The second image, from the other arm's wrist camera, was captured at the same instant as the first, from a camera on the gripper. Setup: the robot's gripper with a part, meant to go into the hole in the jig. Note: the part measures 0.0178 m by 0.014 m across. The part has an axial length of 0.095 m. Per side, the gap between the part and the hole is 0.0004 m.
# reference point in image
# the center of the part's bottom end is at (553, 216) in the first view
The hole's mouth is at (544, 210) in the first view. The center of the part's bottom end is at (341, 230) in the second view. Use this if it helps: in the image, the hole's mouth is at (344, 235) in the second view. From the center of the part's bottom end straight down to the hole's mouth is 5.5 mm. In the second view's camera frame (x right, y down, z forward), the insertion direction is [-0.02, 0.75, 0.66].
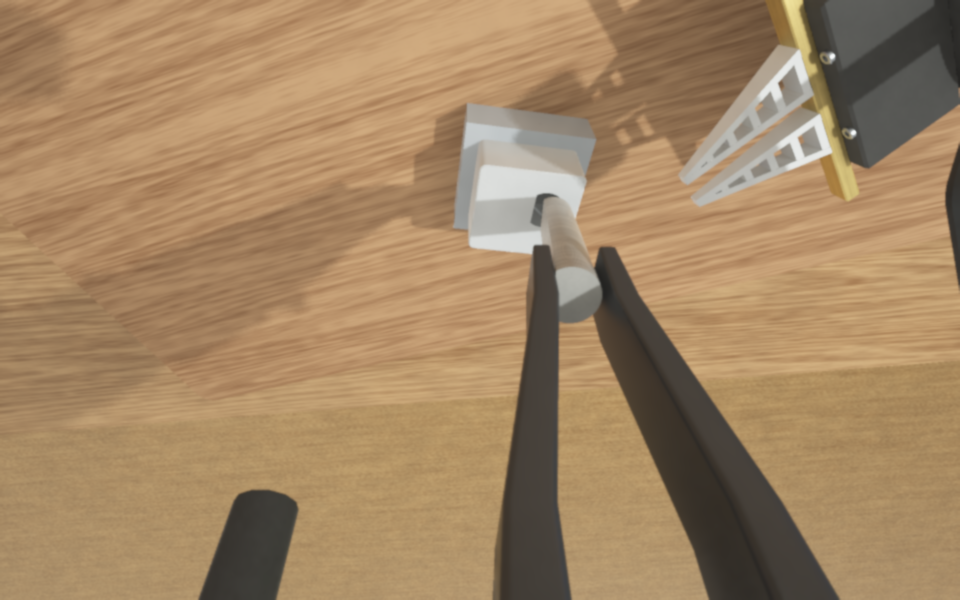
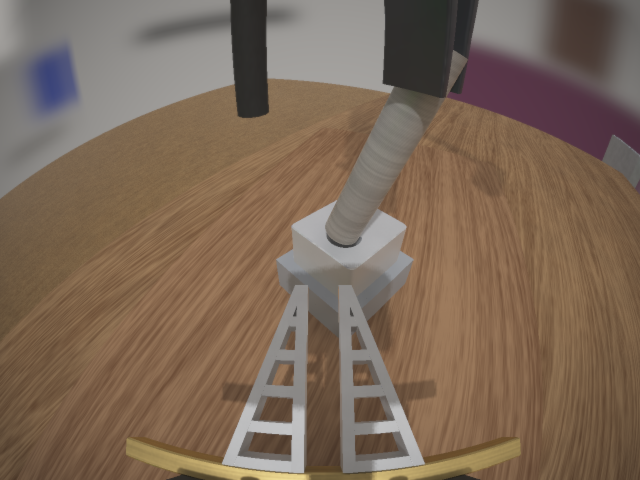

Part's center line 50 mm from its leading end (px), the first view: (560, 249)
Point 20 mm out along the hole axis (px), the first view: (549, 234)
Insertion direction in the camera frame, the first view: [-0.02, -0.66, 0.75]
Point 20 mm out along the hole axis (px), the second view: (347, 203)
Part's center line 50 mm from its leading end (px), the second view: (388, 147)
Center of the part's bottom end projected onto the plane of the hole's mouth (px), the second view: (341, 238)
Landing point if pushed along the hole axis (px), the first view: (551, 209)
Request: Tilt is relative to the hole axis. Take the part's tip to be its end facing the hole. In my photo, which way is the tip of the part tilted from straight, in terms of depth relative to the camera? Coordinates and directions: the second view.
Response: Away from the camera
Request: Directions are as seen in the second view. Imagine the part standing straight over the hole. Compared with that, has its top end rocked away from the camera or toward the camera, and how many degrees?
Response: Toward the camera, 4.9 degrees.
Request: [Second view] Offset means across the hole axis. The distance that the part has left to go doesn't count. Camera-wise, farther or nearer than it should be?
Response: Nearer
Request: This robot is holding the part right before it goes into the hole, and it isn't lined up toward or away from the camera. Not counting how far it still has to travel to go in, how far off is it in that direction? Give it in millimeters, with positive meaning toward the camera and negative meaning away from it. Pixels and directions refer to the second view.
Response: +2.9 mm
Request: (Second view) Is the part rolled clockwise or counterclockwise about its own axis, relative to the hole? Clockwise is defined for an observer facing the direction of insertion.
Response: Counterclockwise
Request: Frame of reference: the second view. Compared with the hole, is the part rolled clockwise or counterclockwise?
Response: Counterclockwise
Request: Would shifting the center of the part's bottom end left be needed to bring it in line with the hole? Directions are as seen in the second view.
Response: No
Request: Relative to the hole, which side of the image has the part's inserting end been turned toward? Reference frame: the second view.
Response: Left
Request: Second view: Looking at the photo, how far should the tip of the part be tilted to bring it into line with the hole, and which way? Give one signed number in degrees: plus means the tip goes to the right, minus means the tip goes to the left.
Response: 18.3°
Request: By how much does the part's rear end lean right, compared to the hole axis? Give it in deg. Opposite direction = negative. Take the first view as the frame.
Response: -0.4
